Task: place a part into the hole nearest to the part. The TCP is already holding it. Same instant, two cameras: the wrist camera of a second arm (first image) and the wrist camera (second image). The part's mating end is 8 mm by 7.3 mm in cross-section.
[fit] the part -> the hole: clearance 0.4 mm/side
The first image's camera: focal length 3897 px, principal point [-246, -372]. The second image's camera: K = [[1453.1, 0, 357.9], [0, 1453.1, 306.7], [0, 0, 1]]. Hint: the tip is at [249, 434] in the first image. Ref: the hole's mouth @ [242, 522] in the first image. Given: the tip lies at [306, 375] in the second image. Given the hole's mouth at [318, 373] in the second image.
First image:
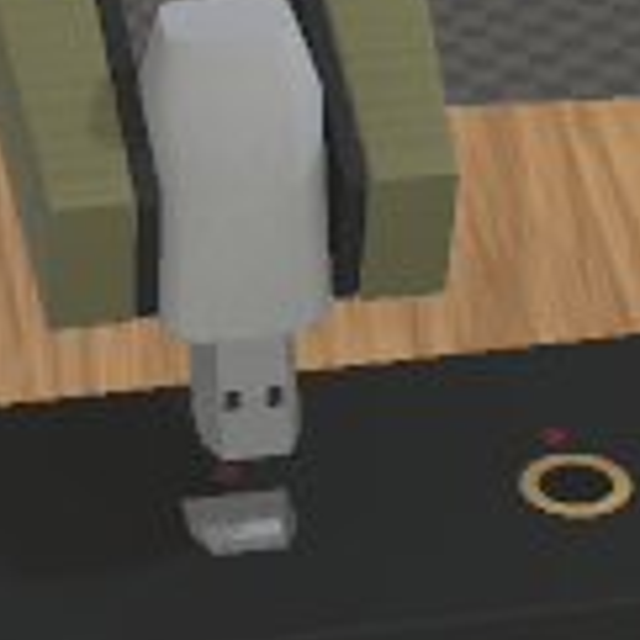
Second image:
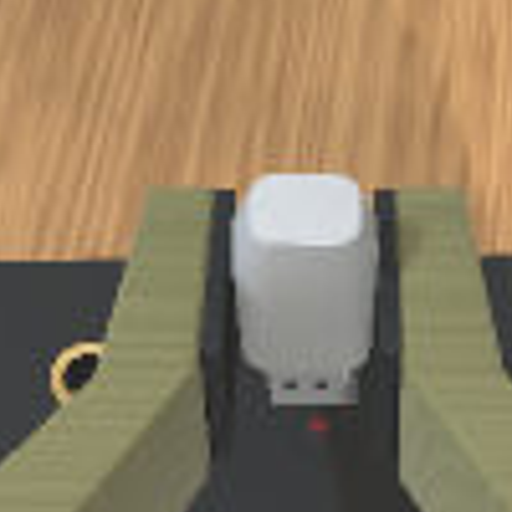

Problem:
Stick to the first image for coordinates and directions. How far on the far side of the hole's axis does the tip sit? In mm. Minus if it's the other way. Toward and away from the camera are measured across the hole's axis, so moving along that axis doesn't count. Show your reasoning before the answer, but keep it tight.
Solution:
The first image: tip at [249, 434], hole at [242, 522]
The second image: tip at [306, 375], hole at [318, 373]
Let g be the gap along the axis, d the offset away from the first image's camera, and s the offset to the right in the first image
s ≈ 0.8 mm
In the first image it looks 7.0 mm out along the axis: 0.83 g + 0.56 d = 7.0
In the second image it looks -0.2 mm out along the axis: 0.4 g - 0.9 d + 0.16 s = -0.2
Solving: g = 6.3 mm, d = 3.2 mm
Answer: +3.2
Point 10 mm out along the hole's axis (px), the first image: [238, 417]
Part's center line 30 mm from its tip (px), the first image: [231, 110]
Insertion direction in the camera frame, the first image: [0.08, 0.93, 0.36]
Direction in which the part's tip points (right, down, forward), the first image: [0.09, 0.93, 0.36]
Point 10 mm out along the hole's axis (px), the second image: [317, 338]
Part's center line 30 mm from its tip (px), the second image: [305, 252]
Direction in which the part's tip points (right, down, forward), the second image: [-0.03, 0.44, 0.90]
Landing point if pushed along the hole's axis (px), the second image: [307, 396]
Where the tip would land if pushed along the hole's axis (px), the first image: [252, 499]
